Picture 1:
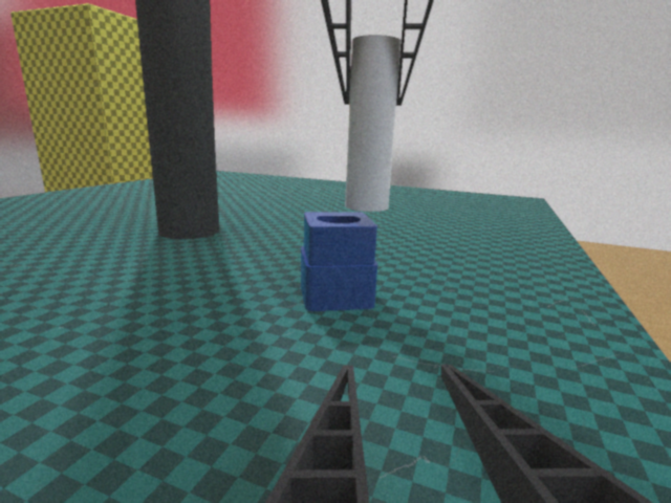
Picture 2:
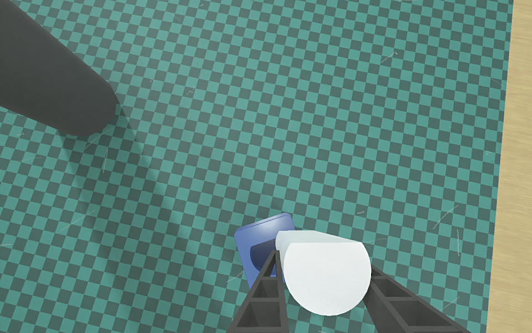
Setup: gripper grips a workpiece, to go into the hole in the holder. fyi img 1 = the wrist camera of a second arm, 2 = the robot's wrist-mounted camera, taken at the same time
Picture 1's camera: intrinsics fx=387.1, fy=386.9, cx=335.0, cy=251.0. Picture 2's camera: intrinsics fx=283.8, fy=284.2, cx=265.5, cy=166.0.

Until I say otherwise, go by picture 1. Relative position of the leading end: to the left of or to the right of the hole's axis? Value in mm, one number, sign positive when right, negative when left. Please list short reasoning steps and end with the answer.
Leading end at [366, 206], hole at [338, 218]
Gap along the axis ≈ 7.8 mm
Pushed straight in, it lands at [365, 218]
Its miss has a component of 27.1 px right
Scale that way ≈ 1.47 px/mm
Offset = 27.1 / 1.47 = 18.4 mm
Answer: 18.4

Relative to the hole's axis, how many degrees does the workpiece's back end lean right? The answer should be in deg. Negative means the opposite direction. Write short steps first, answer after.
Leading end at [366, 206]
50 mm back along its center line: [371, 130]
If it were straight, that would be at [371, 130]
The difference has a component of 0.0 px left
At about 1.56 px/mm, that's 0.0 / 1.56 = 0.0 mm
Its back end leans asin(0.0 / 50) = 0° that way
Answer: 0

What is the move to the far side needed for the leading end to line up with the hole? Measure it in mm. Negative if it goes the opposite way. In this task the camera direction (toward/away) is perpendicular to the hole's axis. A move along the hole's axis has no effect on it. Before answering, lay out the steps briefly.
Leading end at [366, 206], hole at [338, 218]
Gap along the axis ≈ 7.8 mm
Pushed straight in, it lands at [365, 218]
Its miss has a component of 1.8 px to the far side
Scale that way ≈ 0.32 px/mm
Offset = 1.8 / 0.32 = 5.6 mm
Answer: -5.6

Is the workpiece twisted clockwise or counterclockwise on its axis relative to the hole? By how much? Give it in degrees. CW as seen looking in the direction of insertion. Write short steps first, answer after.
Across its leading end, its midline runs from [345, 205] to [388, 208]
Matched to the hole, that would run from [345, 206] to [387, 206]
So it's rolled about 18° clockwise
Answer: Clockwise, 18°
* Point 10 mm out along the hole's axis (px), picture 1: [339, 203]
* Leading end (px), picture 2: [296, 243]
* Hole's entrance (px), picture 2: [270, 252]
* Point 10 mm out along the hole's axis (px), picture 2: [271, 254]
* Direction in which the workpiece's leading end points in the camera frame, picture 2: [0.01, 0.18, 0.98]
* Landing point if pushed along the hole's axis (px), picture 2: [295, 242]
